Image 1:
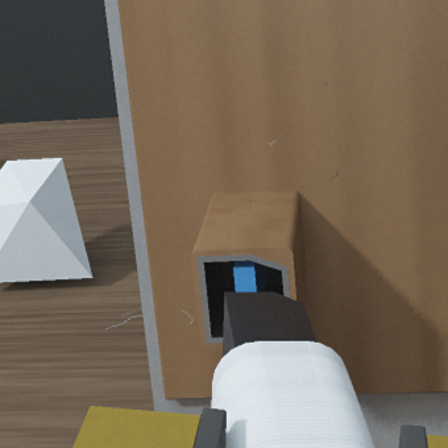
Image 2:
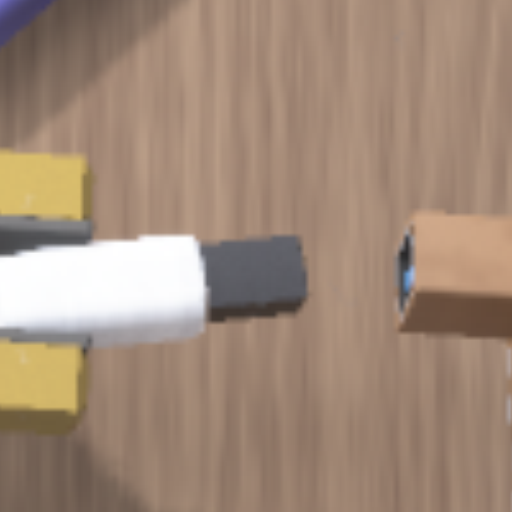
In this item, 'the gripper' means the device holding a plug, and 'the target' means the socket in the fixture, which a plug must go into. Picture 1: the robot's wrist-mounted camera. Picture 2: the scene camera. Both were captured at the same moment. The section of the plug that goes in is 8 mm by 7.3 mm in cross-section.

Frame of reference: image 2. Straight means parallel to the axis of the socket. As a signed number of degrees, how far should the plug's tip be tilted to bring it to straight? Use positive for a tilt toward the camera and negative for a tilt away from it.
+5°
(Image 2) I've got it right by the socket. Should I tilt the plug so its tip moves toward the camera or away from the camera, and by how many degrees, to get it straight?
Tip toward the camera, 5°
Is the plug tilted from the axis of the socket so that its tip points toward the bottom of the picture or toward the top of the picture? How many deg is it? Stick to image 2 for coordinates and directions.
Up, 9 degrees
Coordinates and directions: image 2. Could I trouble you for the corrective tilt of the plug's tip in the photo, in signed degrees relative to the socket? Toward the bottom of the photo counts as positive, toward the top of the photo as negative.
+9°
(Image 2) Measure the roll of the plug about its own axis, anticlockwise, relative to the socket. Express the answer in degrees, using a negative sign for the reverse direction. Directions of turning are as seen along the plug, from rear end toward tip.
-7
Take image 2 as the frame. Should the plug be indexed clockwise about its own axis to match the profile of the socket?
No
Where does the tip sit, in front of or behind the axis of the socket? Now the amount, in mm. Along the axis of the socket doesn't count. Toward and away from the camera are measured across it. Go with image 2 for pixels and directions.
In front, 4.0 mm
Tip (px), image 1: x=262, y=330
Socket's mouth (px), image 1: x=245, y=298
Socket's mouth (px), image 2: x=405, y=272
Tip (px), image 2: x=298, y=275
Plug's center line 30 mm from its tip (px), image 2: x=40, y=301
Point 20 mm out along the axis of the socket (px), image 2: x=231, y=260
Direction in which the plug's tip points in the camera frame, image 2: [0.99, -0.10, 0.05]
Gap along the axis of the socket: 12.9 mm
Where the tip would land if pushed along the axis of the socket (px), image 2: x=411, y=283
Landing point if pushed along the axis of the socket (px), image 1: x=272, y=272
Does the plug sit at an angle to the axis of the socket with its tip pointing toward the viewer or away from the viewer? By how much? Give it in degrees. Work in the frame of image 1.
Away, 3 degrees
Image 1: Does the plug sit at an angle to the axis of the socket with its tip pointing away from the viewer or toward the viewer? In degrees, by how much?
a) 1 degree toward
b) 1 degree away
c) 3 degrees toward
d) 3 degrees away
d
